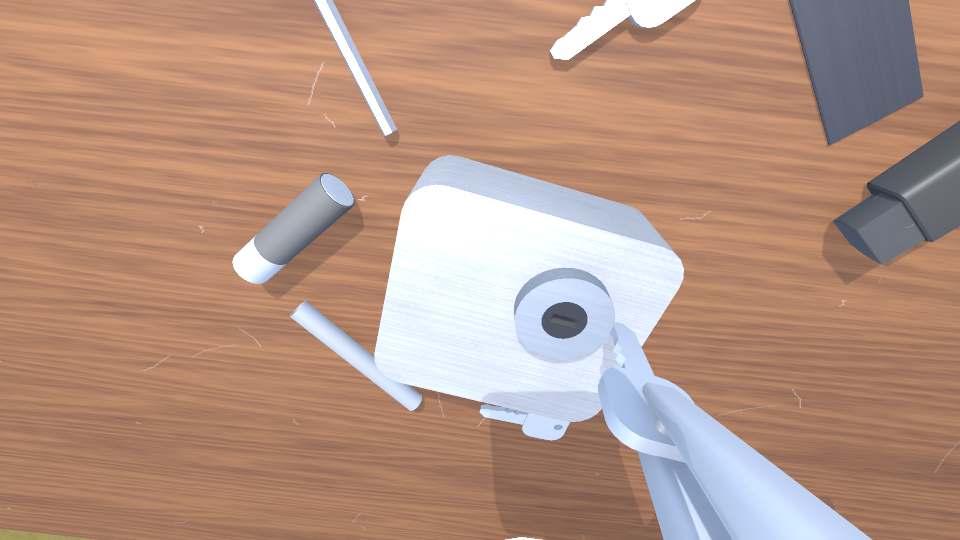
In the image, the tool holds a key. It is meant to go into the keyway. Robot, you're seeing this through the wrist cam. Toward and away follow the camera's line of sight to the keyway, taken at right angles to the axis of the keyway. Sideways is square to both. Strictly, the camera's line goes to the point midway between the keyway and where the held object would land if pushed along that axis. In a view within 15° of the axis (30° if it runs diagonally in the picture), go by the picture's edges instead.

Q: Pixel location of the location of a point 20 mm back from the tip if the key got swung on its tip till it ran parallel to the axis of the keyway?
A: [638, 377]
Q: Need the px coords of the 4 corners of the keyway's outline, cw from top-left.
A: [553, 313], [579, 320], [575, 328], [549, 321]
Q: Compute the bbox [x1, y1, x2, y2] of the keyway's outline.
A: [549, 313, 579, 328]
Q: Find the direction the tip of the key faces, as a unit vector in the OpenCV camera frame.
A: [0.10, -0.42, 0.90]
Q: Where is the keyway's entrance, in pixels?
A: [564, 320]
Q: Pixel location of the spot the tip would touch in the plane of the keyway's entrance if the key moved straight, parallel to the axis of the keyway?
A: [615, 321]
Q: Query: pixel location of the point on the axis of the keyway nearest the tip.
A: [565, 325]
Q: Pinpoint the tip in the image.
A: [617, 326]
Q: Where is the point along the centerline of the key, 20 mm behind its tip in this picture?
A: [635, 372]
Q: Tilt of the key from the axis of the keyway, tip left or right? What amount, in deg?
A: 1° right
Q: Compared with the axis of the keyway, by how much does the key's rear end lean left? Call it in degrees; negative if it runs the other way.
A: 1
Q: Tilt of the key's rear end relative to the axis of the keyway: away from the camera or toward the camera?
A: Toward
